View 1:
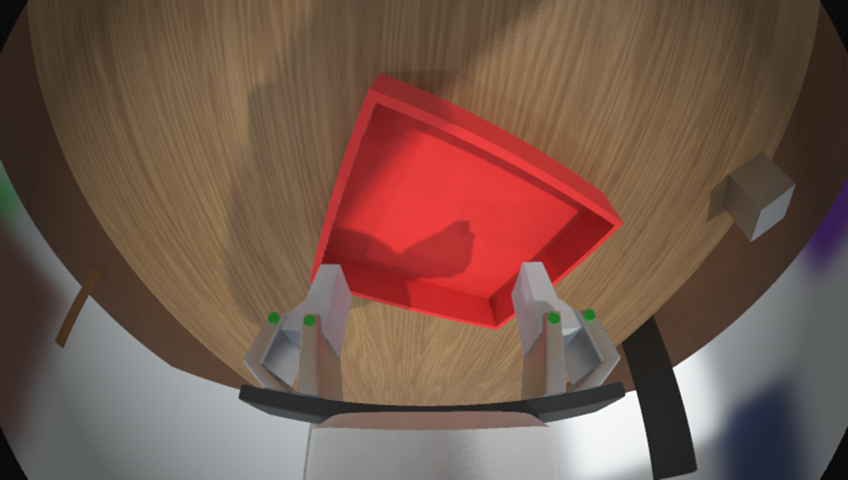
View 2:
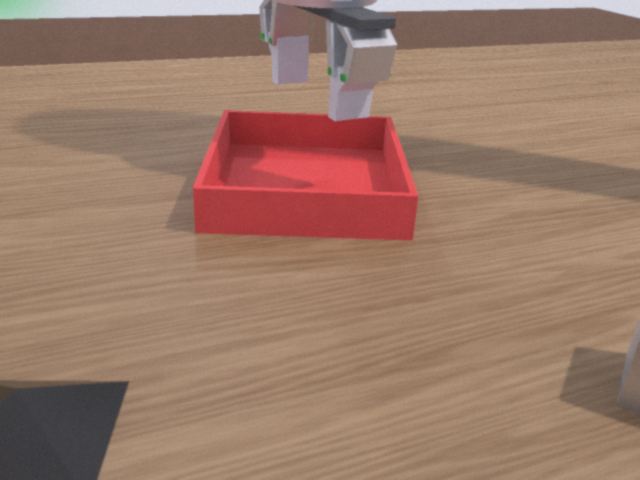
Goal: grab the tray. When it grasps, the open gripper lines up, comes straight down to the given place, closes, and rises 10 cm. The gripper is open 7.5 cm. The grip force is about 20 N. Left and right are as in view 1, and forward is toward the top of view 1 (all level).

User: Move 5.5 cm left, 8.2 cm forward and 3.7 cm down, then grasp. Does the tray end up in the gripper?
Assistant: No.

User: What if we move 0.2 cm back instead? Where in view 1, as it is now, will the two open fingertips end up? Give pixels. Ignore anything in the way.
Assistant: [347, 283] and [515, 282]

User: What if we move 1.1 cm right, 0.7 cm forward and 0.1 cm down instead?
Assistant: [367, 271] and [543, 268]

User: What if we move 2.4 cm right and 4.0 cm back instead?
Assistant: [404, 325] and [538, 321]

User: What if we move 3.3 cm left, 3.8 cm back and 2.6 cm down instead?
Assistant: [316, 282] and [437, 283]

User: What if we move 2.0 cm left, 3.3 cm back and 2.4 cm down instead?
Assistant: [332, 281] and [460, 282]

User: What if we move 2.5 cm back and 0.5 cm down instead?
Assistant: [358, 302] and [502, 301]

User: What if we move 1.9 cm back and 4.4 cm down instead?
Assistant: [366, 240] and [494, 239]
